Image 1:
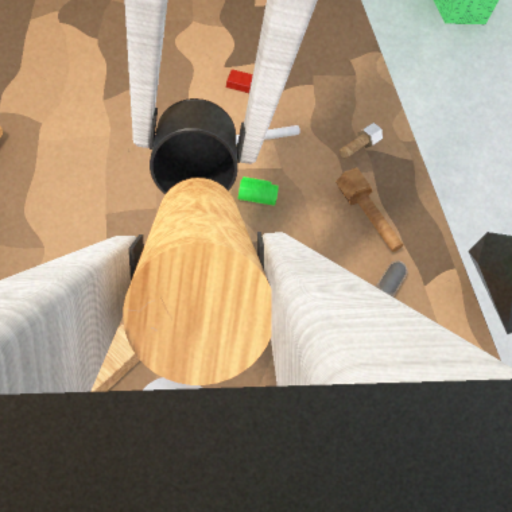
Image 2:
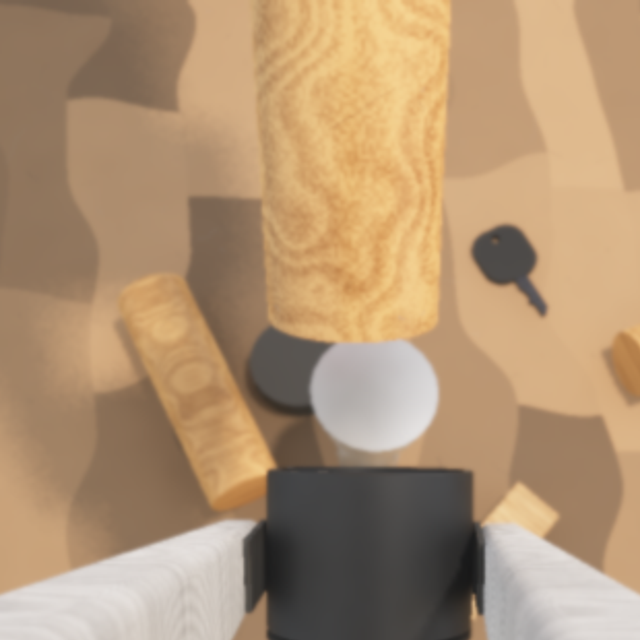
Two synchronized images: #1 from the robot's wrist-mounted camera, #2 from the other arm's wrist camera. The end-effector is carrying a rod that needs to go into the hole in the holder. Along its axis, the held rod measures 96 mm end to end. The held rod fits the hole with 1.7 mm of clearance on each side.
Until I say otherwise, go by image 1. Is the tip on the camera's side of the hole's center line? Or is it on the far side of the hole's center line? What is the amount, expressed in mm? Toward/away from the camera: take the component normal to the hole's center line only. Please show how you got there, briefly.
Image 1: tip at (198,217), hole at (193,168)
Image 2: tip at (354,317), hole at (371,469)
Let g be the gap along the axis, d the offset away from image 1's camera, and s the offset to the right in image 1
s ≈ 3.1 mm
In image 1 it looks 17.8 mm out along the axis: 0.51 g + 0.86 d - 0.01 s = 17.8
In image 2 it looks 26.9 mm out along the axis: 1.0 g + 0.03 d = 26.9
Solving: g = 26.8 mm, d = 4.9 mm
=> far side, 4.9 mm

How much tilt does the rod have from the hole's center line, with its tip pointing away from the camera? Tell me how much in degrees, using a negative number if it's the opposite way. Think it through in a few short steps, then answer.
If it were straight, the rod would be seen about 36° from end-on
It's seen about 12° from end-on
Its back end leans 36 - 12 = 24° towards the camera, so its tip points away from the camera
=> 24

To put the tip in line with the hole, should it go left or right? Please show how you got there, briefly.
Tip at (198,217), hole at (193,168)
Gap along the axis ≈ 26.8 mm
Pushed straight in, it lands at (200,179)
Its miss has a component of 7.7 px right
Scale that way ≈ 2.46 px/mm
Offset = 7.7 / 2.46 = 3.1 mm
=> left

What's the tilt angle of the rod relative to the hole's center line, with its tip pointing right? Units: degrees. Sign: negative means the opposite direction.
-1
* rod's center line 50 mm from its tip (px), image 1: (199,253)
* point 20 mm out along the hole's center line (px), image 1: (191,196)
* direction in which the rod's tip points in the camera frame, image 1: [-0.11, -0.22, 0.97]
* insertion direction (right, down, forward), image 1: [-0.05, -0.61, 0.79]
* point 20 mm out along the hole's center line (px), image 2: (371,353)
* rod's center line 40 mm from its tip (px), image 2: (351,60)
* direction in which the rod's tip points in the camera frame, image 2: [-0.04, 0.88, 0.47]
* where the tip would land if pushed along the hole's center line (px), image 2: (353,468)
